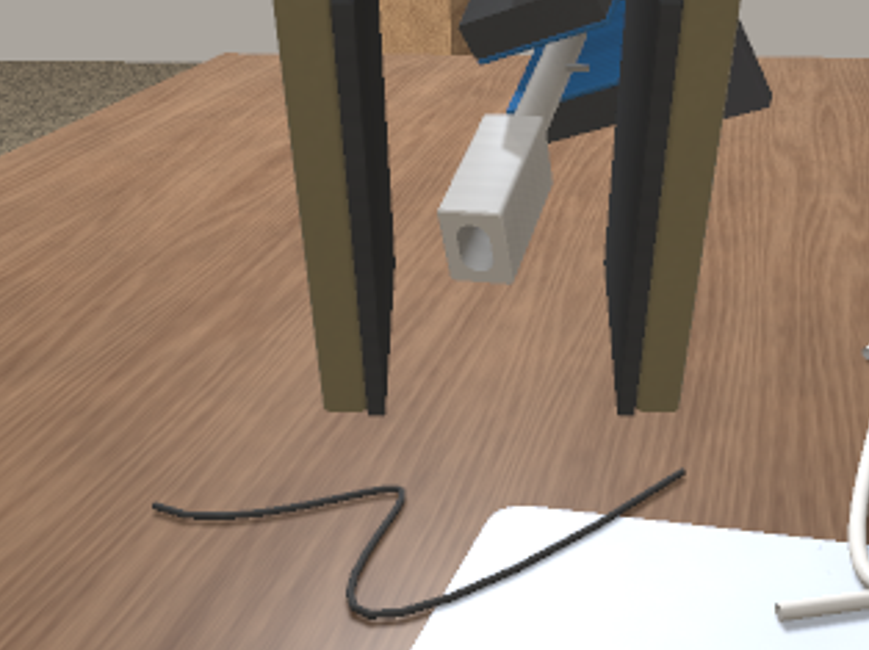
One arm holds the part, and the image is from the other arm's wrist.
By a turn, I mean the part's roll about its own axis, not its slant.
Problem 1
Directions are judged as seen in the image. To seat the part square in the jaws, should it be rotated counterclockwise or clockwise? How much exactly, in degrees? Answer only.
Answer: Counterclockwise, 20°
